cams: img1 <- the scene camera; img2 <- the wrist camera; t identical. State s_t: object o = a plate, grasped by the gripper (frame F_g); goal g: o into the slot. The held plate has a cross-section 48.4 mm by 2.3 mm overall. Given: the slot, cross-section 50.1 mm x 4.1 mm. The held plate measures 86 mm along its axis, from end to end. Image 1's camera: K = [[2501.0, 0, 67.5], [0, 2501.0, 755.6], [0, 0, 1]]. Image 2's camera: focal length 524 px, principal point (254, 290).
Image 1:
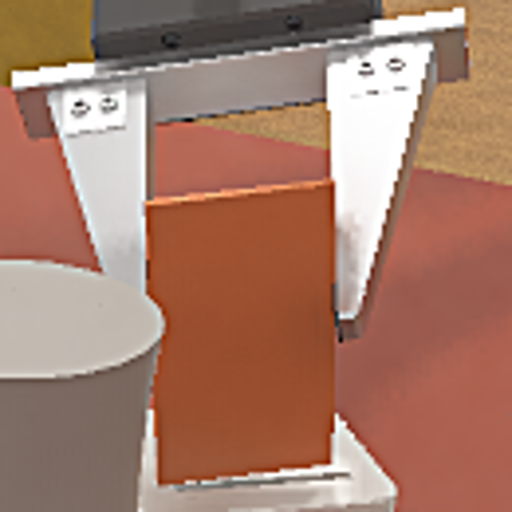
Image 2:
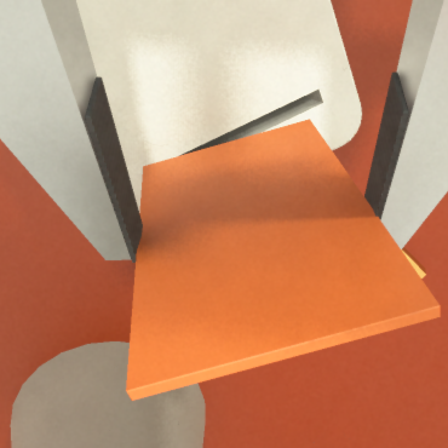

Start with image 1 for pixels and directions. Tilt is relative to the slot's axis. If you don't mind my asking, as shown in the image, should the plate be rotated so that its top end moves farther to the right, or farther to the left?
Its top end should move 4.7° farther to the right.

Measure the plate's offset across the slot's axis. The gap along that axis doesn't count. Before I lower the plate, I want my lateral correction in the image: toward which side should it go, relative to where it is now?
The right.

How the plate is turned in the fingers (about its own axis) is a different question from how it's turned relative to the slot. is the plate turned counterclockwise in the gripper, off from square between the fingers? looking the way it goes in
yes

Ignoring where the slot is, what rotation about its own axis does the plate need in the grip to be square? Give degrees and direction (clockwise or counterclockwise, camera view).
12.5° clockwise

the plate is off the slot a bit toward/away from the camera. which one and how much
toward, 2.6 mm

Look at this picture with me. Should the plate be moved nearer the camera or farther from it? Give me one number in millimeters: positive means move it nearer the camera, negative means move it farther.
-2.6 mm

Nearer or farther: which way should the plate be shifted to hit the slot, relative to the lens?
Farther

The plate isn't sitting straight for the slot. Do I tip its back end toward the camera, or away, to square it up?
Away

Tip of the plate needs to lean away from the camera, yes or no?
No

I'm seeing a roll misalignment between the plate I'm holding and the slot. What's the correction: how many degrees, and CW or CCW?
7.5° CCW

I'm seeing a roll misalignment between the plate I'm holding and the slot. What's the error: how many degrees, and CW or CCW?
7.5° CW

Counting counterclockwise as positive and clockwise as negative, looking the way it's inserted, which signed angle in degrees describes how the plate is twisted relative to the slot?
-7.5°
